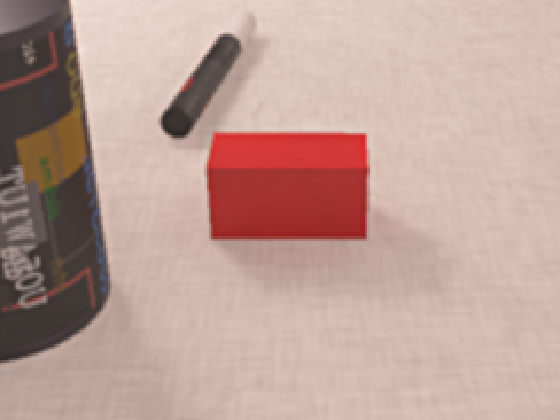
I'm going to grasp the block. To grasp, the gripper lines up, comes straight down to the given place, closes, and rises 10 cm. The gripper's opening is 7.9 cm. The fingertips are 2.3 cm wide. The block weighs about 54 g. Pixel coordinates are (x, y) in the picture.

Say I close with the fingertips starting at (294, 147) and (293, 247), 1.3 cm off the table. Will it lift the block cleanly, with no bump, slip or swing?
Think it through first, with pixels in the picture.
Way in: clear.
The fingers overlap it by 2.0 cm from their tips.
Width at the pads: 2.9 cm
Once gripped, the pads press on it head-on.
Weight: about 54 g
Center of mass: (289, 185), 0.2 cm horizontally from the middle of where it's gripped
The pads can hold that.
Answer: Yes
